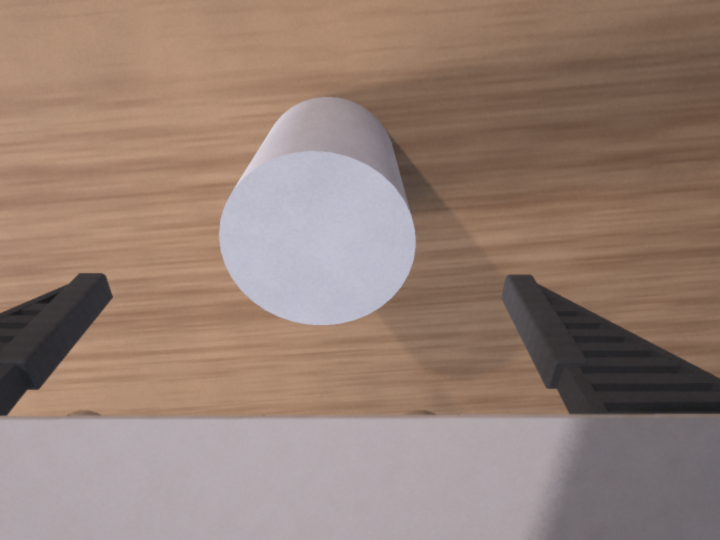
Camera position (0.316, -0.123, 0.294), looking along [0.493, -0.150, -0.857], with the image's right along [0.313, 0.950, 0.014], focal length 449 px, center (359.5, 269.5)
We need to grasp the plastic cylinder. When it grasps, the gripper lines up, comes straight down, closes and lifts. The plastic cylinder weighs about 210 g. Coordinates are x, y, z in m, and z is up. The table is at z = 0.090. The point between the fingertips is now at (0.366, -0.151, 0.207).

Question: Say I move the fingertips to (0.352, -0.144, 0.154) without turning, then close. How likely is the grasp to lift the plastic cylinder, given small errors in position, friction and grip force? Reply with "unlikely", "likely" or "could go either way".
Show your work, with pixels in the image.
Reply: Open fingertips: (181, 152) and (468, 154)
Their height above the table: 0.064 m
Way in: clear.
The fingers overlap it by 0.017 m from their tips.
They meet a corner or a slope.
That's too steep for friction to hold.
Answer: unlikely

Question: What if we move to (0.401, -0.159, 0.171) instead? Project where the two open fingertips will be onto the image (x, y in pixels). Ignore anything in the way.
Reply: (199, 316) and (465, 316)

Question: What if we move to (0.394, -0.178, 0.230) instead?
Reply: (29, 475) and (430, 473)
